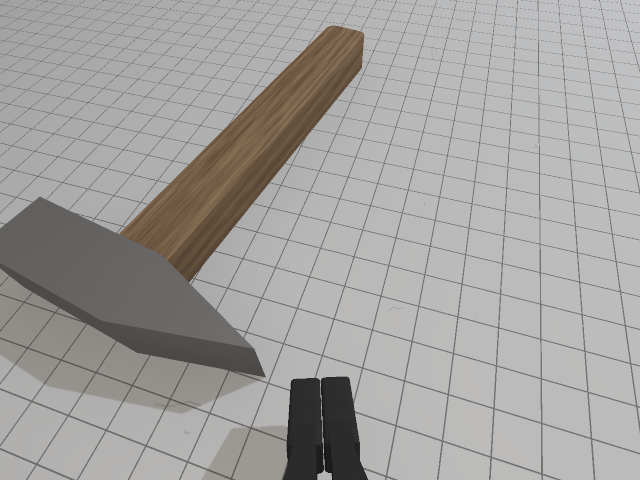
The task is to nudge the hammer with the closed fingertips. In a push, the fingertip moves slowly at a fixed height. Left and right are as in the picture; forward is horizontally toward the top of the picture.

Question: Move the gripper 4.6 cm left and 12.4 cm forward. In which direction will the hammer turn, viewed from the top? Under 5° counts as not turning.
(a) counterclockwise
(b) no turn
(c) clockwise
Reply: a

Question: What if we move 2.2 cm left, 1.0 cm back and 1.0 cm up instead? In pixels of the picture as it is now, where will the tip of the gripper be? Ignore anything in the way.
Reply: (244, 418)

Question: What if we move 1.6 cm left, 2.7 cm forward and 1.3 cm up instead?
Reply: (272, 295)

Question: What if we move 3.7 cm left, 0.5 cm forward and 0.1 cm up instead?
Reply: (207, 376)

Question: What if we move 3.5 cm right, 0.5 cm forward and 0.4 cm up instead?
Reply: (430, 371)
